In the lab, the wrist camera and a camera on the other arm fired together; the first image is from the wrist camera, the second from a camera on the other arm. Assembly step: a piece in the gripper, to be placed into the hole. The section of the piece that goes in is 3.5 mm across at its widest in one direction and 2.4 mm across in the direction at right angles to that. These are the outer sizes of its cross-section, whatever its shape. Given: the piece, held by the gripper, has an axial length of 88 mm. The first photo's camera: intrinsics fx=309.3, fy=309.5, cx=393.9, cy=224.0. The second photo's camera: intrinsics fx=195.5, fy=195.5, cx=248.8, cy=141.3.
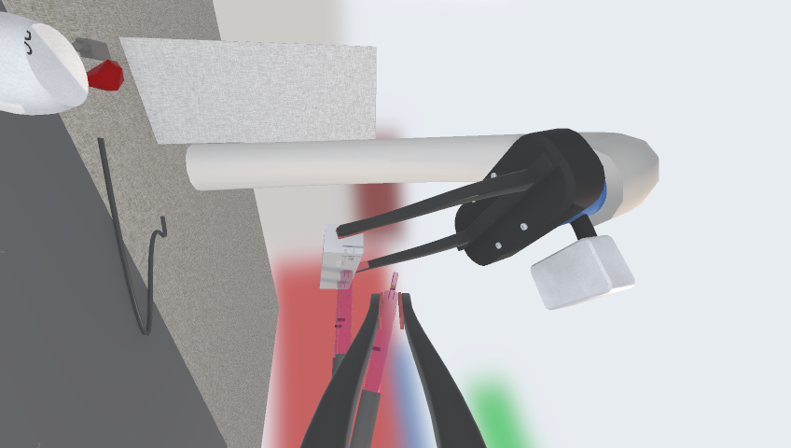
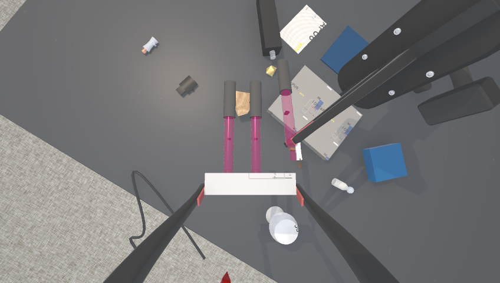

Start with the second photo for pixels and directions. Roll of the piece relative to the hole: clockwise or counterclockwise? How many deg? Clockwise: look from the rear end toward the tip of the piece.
Hard to tell from this view: probably between 6° counterclockwise and 58° counterclockwise. A closer look or another angle would help.

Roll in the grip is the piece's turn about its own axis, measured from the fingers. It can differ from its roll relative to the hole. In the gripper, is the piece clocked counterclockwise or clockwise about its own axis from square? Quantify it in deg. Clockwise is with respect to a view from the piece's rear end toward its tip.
Unclear from this view: somewhere between 38° clockwise and 13° counterclockwise. A closer look or another angle would help.

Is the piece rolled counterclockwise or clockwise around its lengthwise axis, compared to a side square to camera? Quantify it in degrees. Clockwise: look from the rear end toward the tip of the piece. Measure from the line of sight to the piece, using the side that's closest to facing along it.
Can't tell exactly from this view: probably between 16° counterclockwise and 103° counterclockwise. A closer look or another angle would help.

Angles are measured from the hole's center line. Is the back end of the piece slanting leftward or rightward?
It slants leftward.

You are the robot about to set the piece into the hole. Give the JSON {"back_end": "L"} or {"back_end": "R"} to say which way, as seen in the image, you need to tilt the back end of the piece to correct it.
{"back_end": "R"}

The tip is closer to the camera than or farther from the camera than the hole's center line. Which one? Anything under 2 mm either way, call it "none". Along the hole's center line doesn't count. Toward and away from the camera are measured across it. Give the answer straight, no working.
closer

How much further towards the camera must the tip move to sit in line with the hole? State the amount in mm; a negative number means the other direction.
-23

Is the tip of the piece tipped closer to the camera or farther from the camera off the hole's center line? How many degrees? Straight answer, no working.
13° closer
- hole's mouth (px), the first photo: [350, 258]
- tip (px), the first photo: [396, 273]
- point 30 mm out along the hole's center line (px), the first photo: [349, 316]
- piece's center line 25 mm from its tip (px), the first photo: [386, 320]
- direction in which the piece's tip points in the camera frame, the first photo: [0.19, -0.86, 0.48]
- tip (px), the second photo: [293, 160]
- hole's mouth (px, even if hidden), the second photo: [283, 173]
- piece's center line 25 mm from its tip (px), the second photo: [289, 127]
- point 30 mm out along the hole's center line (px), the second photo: [282, 136]
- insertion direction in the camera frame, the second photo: [0.00, 0.98, -0.18]
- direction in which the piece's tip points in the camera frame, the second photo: [0.02, 0.91, -0.41]
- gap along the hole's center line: 8 mm
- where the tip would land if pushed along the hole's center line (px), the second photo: [294, 172]
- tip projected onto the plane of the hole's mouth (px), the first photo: [395, 259]

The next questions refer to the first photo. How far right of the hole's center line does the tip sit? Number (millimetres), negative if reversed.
24

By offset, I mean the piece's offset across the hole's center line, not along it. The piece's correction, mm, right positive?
-24 mm
